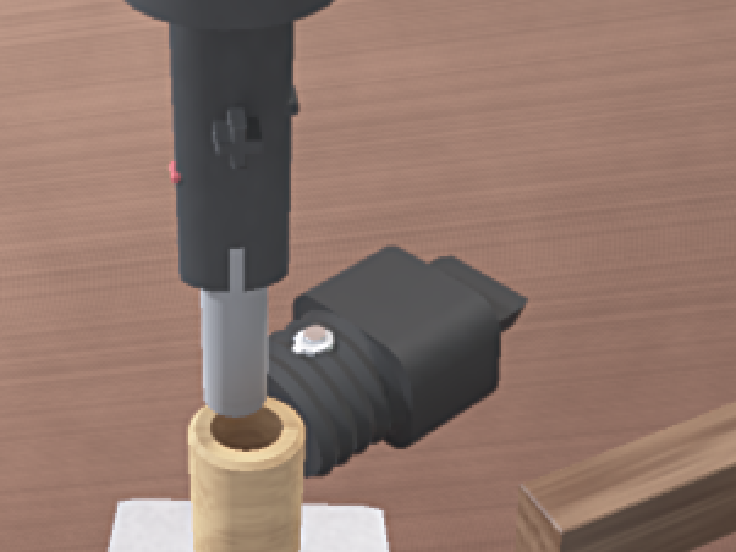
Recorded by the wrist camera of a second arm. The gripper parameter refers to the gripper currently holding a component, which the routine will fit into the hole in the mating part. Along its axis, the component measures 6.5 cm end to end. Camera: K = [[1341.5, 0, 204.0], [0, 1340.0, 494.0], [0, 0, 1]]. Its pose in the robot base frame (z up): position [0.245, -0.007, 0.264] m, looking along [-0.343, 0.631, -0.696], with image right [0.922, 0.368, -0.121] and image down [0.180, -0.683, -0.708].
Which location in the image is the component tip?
[235, 397]
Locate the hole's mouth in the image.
[246, 427]
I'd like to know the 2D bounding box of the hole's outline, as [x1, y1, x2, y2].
[209, 403, 283, 451]
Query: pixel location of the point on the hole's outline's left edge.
[209, 427]
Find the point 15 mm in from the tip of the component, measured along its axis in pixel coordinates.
[233, 194]
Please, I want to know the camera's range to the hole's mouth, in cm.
8.5 cm
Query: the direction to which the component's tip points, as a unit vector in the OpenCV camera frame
[0.02, 0.72, 0.69]
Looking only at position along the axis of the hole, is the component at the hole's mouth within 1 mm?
yes
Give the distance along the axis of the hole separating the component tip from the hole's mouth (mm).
0.2
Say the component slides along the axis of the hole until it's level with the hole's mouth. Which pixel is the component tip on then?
[235, 399]
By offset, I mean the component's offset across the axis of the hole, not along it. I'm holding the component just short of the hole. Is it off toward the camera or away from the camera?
It's off away from the camera.
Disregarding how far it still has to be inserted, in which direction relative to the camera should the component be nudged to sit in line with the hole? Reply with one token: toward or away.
toward
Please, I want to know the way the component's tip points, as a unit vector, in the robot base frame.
[-0.08, -0.05, -1.00]
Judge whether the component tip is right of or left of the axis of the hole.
left
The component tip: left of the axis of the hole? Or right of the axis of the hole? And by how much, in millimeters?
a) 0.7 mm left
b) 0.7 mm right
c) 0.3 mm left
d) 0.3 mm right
a
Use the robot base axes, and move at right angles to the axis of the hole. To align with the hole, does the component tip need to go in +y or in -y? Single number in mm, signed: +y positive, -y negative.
-2.3
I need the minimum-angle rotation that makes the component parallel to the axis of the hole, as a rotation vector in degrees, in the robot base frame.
[0, 0, 0]
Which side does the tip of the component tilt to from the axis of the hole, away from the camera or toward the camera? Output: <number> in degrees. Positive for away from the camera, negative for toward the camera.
0
